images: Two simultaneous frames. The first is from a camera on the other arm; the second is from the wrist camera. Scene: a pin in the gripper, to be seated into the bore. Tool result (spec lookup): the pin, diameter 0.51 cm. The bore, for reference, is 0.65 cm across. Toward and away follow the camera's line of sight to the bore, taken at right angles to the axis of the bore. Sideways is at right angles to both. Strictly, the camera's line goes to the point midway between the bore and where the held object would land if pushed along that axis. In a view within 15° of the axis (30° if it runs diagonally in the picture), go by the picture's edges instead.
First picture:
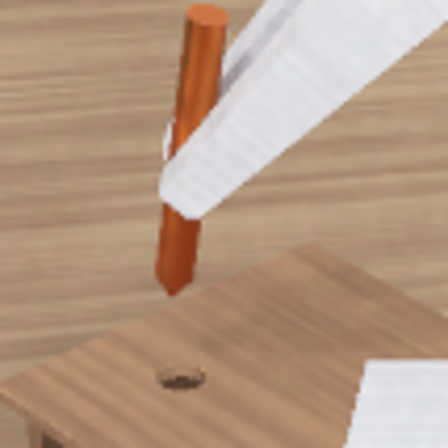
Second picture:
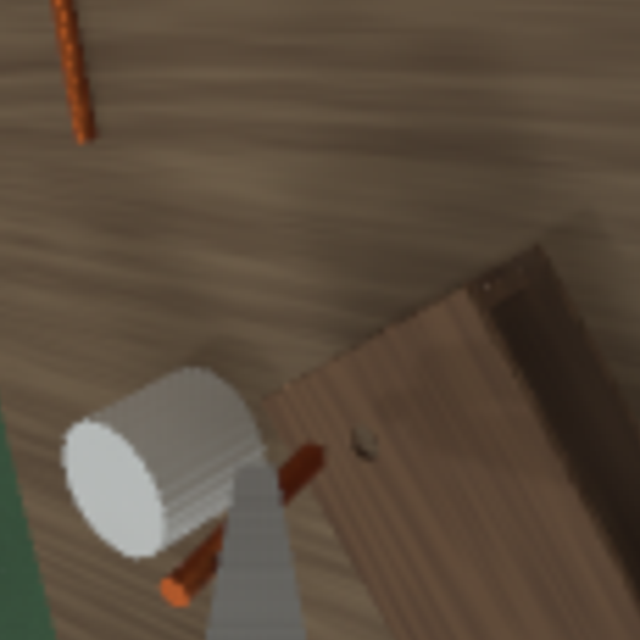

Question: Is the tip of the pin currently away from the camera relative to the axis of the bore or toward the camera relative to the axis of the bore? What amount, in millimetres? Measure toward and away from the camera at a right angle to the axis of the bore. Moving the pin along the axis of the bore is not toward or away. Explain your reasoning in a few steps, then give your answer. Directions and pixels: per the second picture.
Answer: The second picture: tip at (322,446), bore at (363,443)
The first picture: tip at (171,294), bore at (180,376)
Let g be the gap along the axis, d the offset away from the second picture's camera, and s the offset downward in the second picture
s ≈ -3.2 mm
In the second picture it looks 6.0 mm out along the axis: 0.74 g + 0.67 d + 0.01 s = 6.0
In the first picture it looks 10.4 mm out along the axis: 0.84 g - 0.37 d - 0.39 s = 10.4
Solving: g = 10.0 mm, d = -2.0 mm
Answer: 2.0 mm toward
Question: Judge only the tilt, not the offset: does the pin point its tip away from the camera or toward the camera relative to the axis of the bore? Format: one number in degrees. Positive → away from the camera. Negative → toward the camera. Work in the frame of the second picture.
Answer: 3
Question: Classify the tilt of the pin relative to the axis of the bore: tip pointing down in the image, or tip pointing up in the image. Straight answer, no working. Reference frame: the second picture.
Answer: up
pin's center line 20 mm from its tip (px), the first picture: (188,161)
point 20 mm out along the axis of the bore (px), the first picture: (175,239)
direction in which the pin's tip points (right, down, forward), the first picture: [-0.17, 0.74, 0.66]
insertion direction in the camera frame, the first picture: [-0.02, 0.79, 0.61]
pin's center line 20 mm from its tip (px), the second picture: (253,515)
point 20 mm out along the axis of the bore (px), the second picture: (285,494)
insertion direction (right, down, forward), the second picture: [0.68, -0.38, 0.63]
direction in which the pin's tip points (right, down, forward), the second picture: [0.56, -0.49, 0.67]
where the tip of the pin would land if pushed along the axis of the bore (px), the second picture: (360,422)
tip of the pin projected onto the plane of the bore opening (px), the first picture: (174,360)
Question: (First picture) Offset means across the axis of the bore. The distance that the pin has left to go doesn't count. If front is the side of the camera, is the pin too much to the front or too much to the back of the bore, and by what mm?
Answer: Too much to the back, 3.7 mm.
